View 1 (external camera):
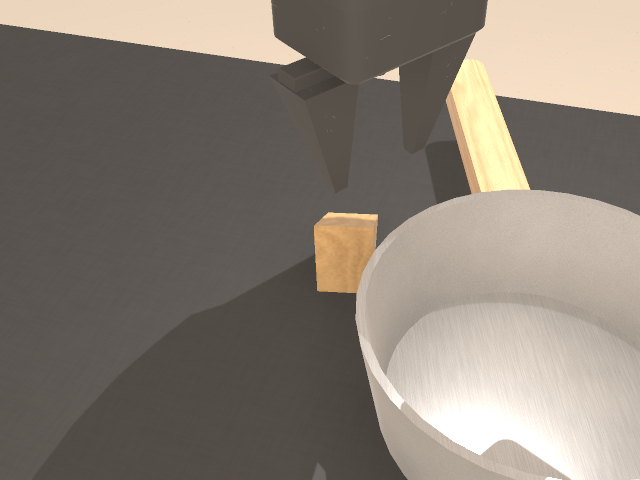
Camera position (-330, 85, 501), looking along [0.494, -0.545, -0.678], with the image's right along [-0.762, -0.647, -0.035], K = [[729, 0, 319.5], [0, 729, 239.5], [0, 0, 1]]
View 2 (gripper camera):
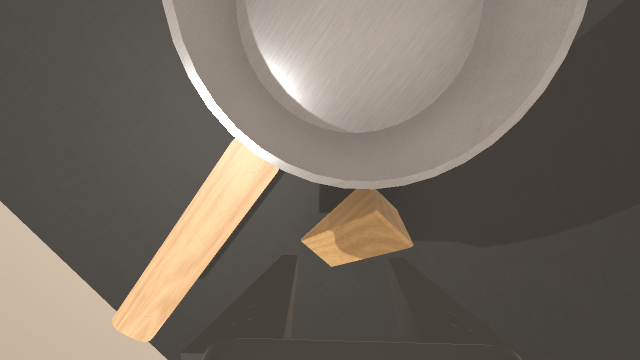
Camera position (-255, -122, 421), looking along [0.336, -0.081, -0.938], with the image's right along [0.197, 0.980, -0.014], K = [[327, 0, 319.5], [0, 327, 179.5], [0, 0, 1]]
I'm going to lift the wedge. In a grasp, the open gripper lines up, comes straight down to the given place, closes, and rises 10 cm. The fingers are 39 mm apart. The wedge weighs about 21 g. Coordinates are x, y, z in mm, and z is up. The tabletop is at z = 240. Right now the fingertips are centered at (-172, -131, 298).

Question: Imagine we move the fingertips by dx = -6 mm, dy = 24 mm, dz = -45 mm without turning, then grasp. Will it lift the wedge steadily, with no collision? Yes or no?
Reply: No

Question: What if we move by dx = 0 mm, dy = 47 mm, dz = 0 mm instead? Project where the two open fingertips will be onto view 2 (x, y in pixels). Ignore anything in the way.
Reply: (404, 243) and (495, 245)

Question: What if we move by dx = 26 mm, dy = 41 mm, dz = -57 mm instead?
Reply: (379, 233) and (442, 234)

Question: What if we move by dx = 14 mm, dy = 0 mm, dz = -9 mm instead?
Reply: (305, 274) and (387, 276)

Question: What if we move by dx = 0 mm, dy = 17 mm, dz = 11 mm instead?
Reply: (336, 269) and (432, 271)
